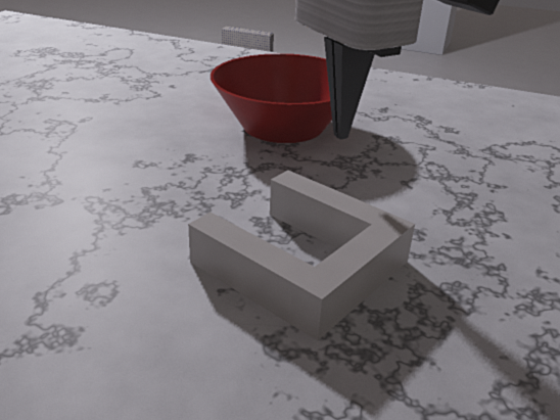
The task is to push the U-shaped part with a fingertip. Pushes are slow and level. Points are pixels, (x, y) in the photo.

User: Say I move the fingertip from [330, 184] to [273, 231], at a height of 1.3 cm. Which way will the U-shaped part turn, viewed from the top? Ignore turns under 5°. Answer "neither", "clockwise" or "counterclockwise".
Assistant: counterclockwise
